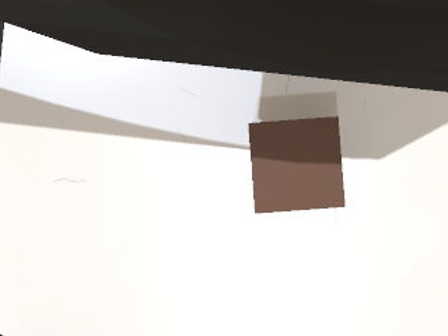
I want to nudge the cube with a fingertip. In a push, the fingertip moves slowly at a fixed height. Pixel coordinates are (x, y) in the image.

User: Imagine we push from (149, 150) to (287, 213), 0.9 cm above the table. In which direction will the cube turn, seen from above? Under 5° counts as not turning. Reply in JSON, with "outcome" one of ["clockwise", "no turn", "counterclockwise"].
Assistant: {"outcome": "counterclockwise"}
